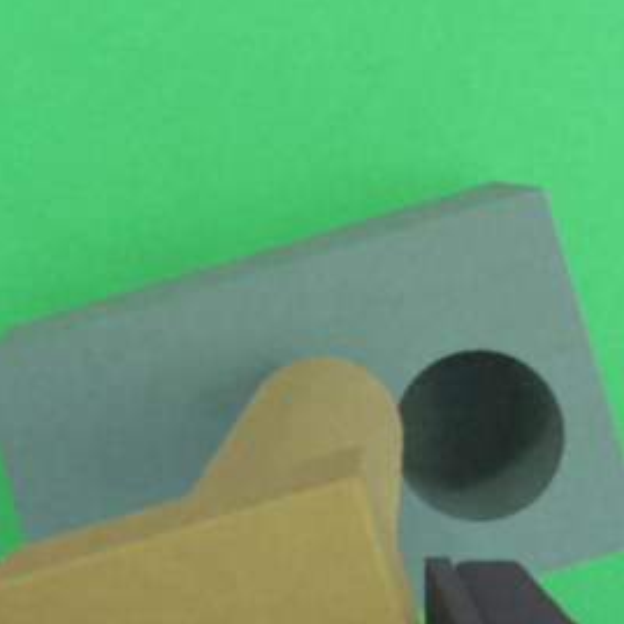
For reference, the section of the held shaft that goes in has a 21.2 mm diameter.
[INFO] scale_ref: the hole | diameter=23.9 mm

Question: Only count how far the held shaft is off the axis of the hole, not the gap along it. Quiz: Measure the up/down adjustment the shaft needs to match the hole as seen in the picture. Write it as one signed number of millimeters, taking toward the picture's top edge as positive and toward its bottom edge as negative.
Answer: -1.5 mm

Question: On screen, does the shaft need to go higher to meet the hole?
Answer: No

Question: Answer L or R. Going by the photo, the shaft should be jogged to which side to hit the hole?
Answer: R

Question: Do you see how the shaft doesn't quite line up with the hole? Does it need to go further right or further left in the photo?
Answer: It needs to go further right.

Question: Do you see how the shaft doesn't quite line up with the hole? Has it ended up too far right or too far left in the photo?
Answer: It's ended up too far left.

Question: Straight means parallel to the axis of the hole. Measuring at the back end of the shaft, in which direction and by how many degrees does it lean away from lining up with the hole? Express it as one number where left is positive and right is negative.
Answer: +6°
